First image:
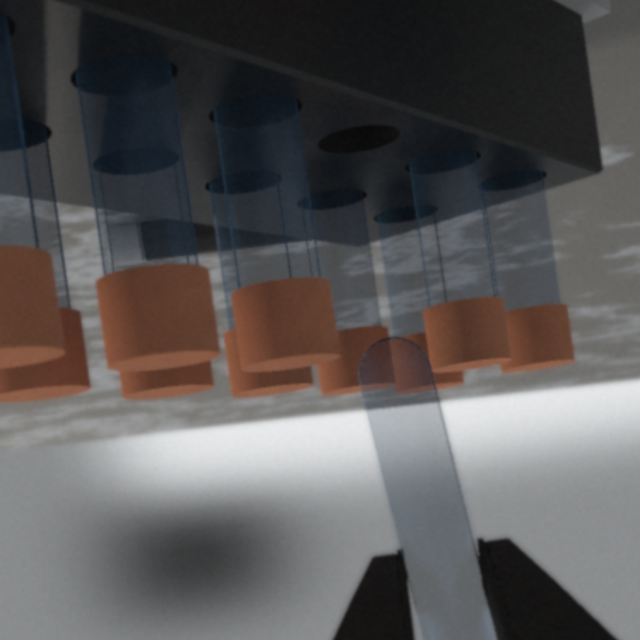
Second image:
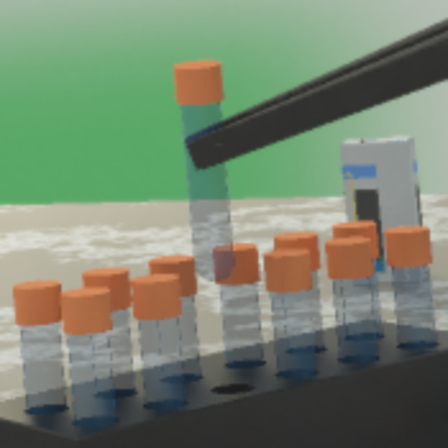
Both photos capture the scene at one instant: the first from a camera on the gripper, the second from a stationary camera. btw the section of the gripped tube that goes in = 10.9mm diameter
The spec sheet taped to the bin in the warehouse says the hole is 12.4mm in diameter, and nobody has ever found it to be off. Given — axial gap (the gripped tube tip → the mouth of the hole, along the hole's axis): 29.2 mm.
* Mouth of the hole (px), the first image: [359, 139]
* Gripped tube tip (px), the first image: [386, 338]
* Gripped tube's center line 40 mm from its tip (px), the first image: [451, 600]
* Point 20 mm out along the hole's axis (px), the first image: [378, 274]
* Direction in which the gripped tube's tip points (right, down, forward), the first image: [-0.24, -0.97, 0.00]
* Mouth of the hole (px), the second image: [232, 389]
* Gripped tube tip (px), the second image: [215, 280]
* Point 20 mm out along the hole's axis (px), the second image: [226, 314]
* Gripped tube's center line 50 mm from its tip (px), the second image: [200, 99]
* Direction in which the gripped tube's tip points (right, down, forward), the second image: [0.09, 1.00, 0.01]
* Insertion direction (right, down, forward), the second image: [0.08, 0.99, -0.10]
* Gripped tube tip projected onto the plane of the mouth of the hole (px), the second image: [225, 389]
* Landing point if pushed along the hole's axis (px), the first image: [358, 143]
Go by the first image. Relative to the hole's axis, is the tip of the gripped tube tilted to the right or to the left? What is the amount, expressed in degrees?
Left, 6°
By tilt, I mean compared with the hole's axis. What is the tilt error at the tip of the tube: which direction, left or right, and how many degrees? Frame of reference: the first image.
Left, 6°
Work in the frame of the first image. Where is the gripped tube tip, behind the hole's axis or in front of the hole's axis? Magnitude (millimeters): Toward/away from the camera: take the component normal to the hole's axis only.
Behind, 2.0 mm
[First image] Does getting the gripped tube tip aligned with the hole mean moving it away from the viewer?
No
